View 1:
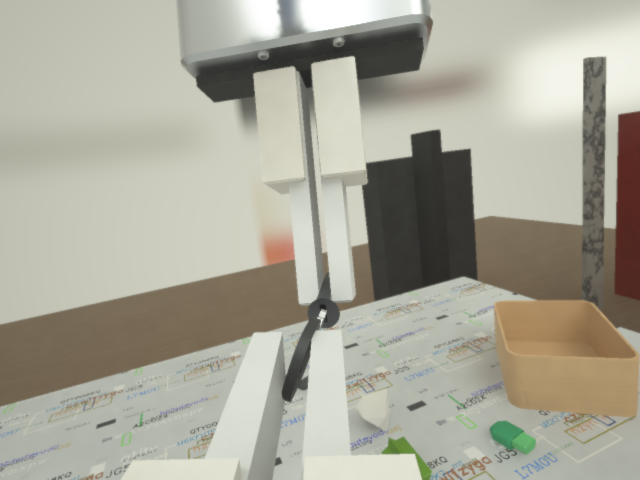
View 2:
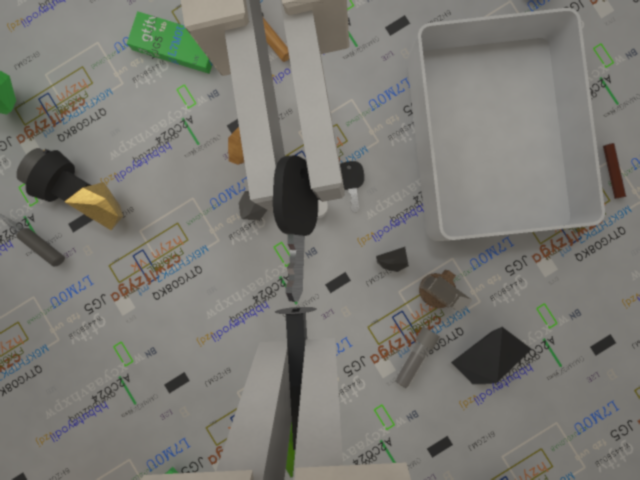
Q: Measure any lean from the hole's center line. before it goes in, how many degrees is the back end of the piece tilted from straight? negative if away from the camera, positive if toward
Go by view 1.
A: -3°
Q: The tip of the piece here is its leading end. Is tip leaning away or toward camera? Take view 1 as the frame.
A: toward
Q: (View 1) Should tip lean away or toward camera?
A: away
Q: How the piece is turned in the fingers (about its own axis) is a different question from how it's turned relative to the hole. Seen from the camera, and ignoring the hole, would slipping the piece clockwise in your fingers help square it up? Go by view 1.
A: No
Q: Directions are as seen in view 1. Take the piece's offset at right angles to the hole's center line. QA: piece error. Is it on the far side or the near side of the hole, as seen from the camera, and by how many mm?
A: Near side, 1 mm
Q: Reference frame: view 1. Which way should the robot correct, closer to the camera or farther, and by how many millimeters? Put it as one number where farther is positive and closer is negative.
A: +1 mm
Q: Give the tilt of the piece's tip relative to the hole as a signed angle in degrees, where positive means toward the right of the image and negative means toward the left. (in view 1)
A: +5°
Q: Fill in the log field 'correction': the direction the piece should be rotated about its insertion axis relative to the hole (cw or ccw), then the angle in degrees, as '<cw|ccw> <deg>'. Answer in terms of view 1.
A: ccw 24
